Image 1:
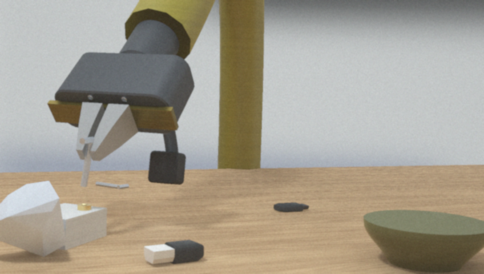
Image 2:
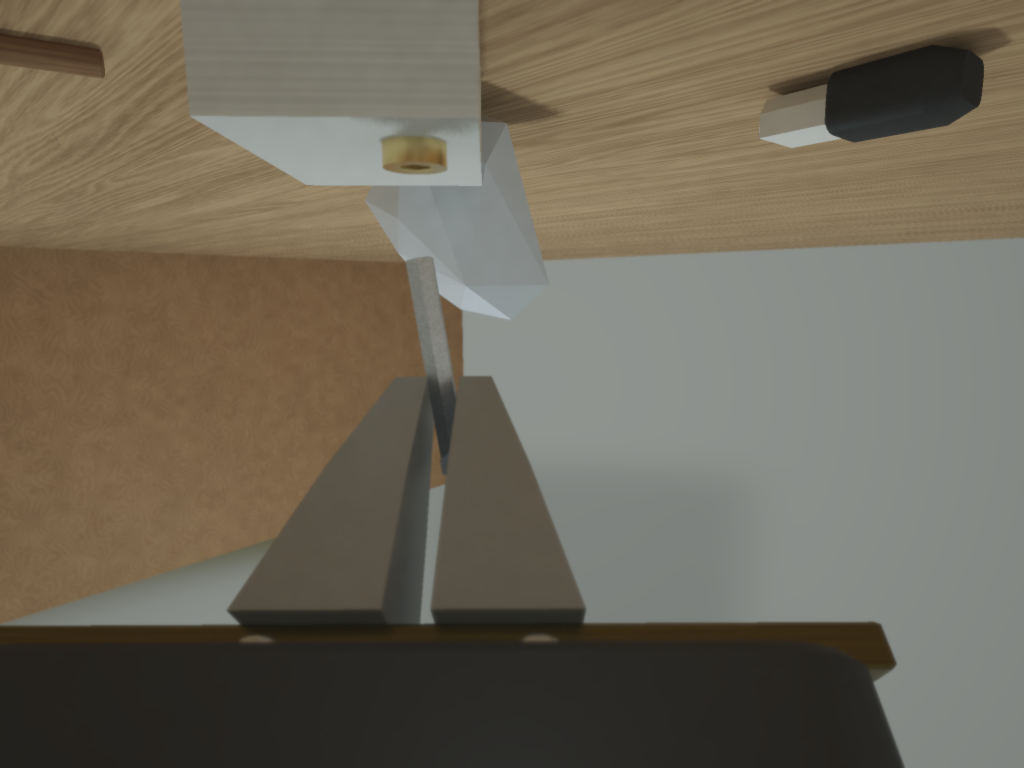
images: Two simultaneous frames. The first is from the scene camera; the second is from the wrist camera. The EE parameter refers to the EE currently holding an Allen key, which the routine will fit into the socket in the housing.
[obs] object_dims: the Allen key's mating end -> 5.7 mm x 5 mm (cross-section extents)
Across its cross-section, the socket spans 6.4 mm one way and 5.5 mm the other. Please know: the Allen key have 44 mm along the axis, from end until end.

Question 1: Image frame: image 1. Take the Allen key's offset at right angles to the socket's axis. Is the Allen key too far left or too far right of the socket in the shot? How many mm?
Left, 1 mm

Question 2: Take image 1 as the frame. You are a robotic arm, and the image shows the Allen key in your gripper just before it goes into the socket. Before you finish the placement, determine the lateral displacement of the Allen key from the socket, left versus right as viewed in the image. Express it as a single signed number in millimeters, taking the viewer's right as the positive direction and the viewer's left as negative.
-1 mm

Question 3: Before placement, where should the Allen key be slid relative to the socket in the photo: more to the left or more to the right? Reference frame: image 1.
It should be slid more to the right.

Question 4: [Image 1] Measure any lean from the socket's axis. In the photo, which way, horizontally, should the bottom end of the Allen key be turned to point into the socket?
Right

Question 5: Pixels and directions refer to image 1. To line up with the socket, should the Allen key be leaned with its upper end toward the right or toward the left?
Its upper end should be leaned toward the left.

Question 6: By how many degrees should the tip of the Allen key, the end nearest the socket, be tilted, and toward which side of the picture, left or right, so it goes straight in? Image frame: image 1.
7.5° to the right

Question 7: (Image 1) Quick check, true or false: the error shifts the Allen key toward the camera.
True

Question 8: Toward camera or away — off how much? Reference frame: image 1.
2 mm toward the camera.

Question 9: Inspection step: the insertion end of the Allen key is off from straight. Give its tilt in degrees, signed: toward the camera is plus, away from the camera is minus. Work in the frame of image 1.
-4.3°
